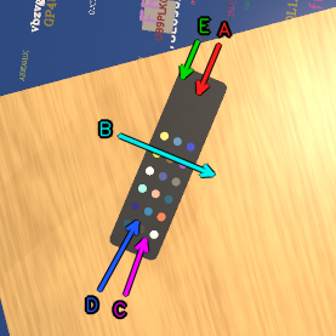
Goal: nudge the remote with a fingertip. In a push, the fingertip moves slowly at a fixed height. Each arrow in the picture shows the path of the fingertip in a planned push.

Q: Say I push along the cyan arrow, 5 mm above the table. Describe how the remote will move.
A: It slides, and turns clockwise by about 40° (seen from above).
